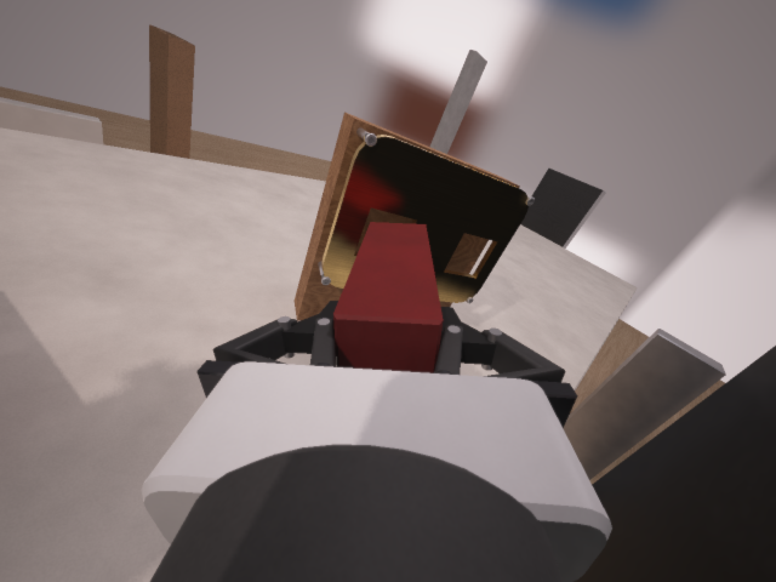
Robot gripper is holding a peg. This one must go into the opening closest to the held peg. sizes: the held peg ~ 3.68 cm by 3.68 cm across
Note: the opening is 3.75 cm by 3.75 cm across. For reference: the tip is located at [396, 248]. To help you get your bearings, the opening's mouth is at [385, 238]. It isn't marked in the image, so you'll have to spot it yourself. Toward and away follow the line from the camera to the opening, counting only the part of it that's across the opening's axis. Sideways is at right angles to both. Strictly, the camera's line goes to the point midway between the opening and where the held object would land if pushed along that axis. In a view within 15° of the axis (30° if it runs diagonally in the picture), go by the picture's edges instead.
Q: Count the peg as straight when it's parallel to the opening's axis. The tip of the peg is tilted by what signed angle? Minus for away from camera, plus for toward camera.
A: -20°

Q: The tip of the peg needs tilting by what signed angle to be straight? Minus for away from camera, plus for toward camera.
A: +20°

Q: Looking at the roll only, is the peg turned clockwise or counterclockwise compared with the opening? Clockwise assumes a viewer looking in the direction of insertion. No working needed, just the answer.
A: counterclockwise

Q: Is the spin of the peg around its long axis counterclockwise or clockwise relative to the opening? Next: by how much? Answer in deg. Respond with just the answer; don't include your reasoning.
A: counterclockwise, 19°

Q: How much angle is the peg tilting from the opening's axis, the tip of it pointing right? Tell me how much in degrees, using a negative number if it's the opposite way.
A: +14

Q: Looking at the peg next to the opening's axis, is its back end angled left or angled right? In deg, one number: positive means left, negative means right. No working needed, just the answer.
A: +14

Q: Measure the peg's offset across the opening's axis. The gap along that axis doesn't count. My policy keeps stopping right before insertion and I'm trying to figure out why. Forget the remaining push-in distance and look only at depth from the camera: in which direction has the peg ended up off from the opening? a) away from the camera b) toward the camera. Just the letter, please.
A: a
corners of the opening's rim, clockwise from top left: [370, 207], [417, 220], [398, 263], [353, 255]
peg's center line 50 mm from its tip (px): [393, 280]
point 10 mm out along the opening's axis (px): [390, 244]
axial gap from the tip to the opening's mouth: 16 mm
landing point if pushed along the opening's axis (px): [389, 238]
